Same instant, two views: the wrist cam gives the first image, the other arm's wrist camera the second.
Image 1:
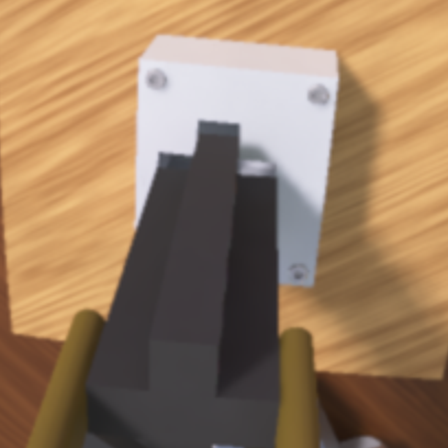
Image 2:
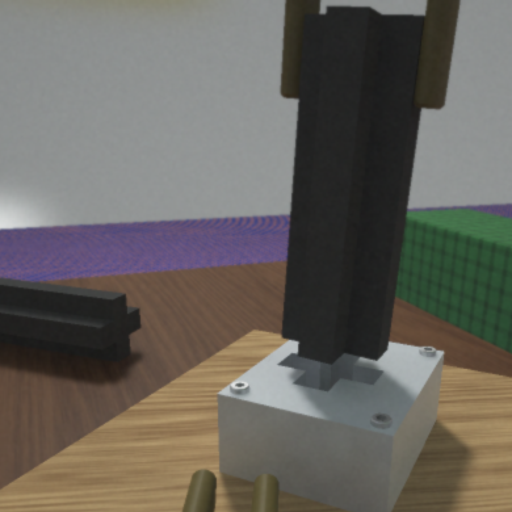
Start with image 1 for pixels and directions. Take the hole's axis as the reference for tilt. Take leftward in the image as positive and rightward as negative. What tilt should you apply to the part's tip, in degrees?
-2.7°
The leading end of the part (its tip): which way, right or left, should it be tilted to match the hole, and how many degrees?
Right, 2.7°
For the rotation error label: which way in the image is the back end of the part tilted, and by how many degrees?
Right, 2.7°
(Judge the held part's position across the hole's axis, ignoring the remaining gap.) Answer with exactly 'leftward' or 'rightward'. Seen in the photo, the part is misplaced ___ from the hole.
rightward
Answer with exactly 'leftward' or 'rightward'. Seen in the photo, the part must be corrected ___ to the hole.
leftward
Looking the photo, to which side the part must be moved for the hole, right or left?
Left
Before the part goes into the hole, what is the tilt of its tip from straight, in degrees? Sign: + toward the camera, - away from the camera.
-1.6°
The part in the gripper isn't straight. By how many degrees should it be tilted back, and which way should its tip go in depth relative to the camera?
1.6°, tip toward the camera
